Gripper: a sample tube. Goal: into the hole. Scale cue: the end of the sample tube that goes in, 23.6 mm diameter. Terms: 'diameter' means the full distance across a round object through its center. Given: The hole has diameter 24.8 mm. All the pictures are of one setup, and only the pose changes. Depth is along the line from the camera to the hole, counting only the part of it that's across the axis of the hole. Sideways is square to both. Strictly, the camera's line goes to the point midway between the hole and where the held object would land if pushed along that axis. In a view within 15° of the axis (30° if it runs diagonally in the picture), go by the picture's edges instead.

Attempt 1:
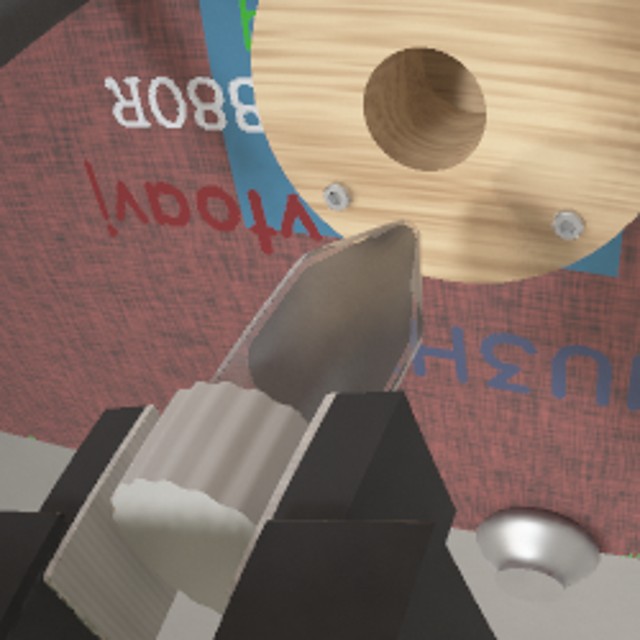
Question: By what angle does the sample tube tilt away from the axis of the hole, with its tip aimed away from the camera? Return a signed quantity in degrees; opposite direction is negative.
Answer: -2.7
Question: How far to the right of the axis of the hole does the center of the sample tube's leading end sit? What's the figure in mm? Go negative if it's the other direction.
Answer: 11.9
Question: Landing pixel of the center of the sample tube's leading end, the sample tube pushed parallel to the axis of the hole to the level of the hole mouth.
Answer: (445, 180)

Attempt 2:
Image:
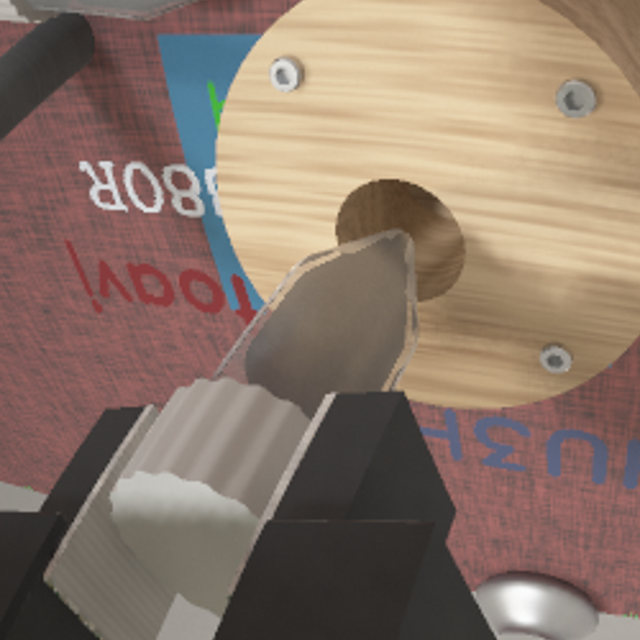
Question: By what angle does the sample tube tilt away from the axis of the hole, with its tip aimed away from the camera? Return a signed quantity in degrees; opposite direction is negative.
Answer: 0.0
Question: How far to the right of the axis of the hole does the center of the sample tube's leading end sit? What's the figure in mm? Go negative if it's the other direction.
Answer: 0.0
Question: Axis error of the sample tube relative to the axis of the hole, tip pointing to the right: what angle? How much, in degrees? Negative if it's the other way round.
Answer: 0.0
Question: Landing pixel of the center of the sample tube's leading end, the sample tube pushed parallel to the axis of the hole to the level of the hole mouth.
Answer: (398, 243)

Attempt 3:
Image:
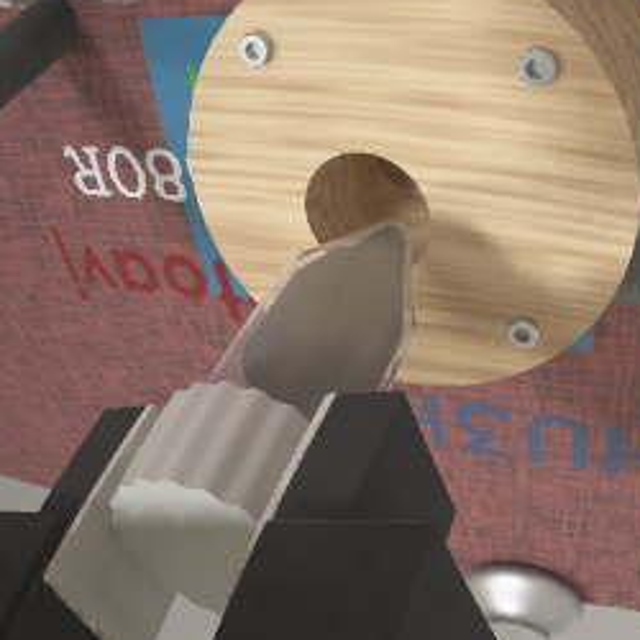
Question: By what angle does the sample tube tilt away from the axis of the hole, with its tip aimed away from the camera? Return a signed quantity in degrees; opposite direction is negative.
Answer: -1.2
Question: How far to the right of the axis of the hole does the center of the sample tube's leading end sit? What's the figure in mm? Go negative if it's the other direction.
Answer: 5.8
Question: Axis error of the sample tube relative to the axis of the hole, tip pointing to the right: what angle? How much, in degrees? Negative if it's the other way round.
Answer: -1.8
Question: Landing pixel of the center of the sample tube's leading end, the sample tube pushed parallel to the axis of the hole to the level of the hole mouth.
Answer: (396, 230)

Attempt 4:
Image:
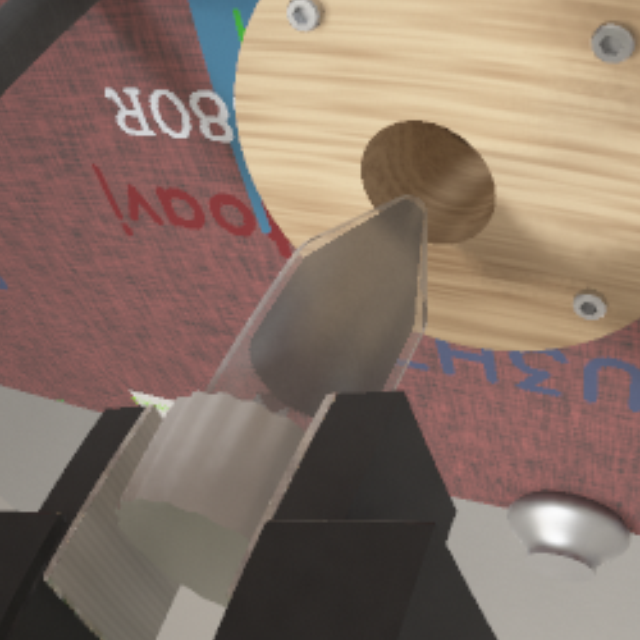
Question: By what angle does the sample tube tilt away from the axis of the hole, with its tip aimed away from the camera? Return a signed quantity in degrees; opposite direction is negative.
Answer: -0.9
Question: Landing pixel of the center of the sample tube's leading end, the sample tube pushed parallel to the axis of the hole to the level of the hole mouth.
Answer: (417, 200)

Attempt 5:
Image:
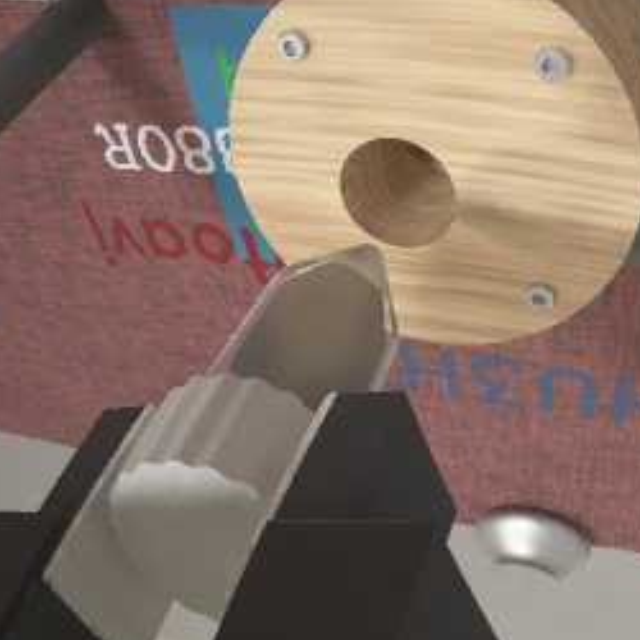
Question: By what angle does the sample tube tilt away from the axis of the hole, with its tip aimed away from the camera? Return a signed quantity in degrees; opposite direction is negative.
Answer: 9.1
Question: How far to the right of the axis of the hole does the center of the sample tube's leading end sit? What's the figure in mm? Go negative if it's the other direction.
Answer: 2.3
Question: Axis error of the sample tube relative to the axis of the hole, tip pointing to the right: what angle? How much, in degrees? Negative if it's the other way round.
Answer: -0.1
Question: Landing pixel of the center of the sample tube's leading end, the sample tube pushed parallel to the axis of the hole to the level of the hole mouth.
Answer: (403, 204)
